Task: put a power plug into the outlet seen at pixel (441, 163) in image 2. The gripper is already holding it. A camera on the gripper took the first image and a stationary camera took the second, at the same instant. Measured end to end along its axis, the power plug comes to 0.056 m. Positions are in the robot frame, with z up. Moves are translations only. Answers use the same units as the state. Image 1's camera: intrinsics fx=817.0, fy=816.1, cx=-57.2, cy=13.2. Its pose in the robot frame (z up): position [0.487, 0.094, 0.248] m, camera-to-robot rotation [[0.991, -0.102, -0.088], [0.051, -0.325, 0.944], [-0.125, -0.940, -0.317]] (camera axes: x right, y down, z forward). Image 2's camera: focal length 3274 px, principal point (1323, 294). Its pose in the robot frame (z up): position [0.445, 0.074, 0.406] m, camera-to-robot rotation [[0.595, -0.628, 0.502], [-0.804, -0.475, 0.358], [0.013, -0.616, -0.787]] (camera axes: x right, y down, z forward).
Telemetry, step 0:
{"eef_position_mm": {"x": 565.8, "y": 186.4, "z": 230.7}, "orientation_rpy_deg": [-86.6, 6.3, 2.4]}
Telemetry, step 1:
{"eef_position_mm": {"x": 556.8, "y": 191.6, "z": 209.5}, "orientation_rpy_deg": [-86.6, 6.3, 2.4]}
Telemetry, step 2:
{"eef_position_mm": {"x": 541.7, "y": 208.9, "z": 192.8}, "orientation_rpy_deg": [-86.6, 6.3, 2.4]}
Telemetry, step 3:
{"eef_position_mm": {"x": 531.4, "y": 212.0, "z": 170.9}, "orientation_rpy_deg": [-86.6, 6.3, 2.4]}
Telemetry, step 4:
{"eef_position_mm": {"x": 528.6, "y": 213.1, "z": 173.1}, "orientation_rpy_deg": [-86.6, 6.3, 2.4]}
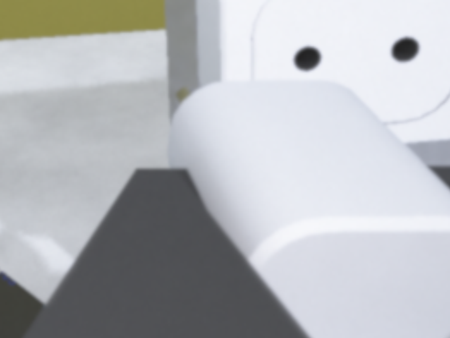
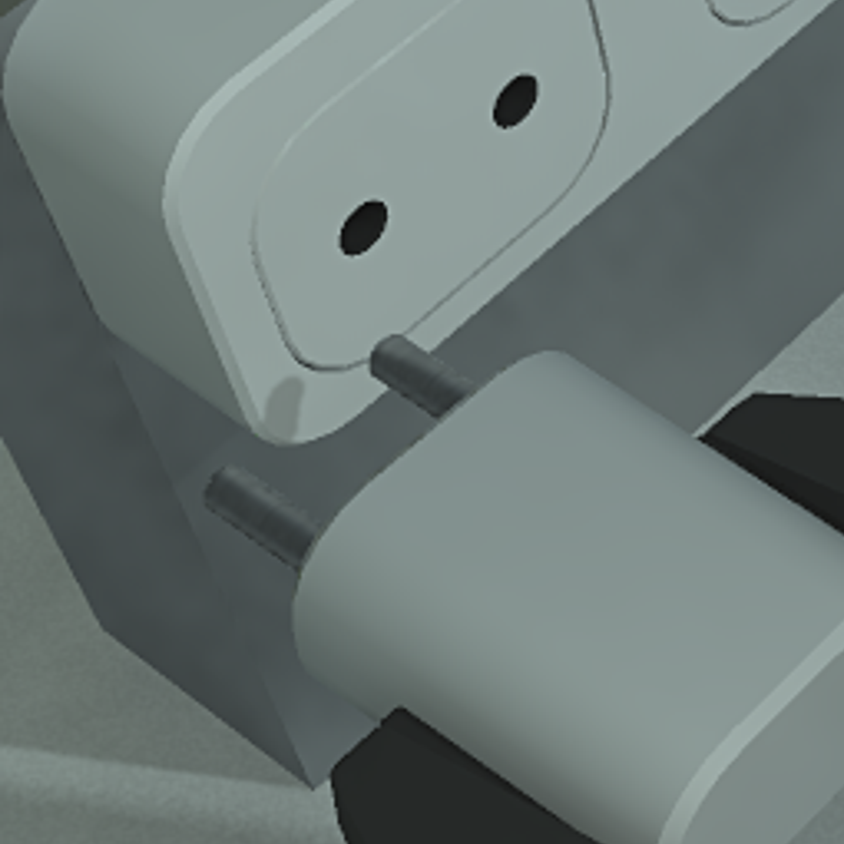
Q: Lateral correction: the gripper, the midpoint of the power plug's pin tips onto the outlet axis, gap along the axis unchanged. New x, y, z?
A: {"x": 555.2, "y": 213.1, "z": 174.8}

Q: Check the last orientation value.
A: [-86.6, 6.3, 2.4]

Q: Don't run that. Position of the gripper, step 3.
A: {"x": 531.4, "y": 212.0, "z": 170.9}
